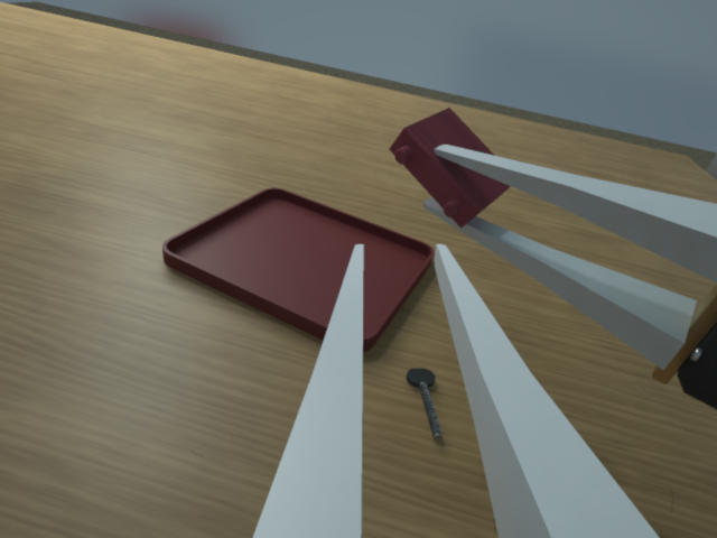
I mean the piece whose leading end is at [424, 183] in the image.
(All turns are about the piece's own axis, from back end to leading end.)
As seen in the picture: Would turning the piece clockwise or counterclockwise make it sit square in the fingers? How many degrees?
Counterclockwise, 27 deg
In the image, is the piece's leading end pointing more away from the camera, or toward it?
Toward
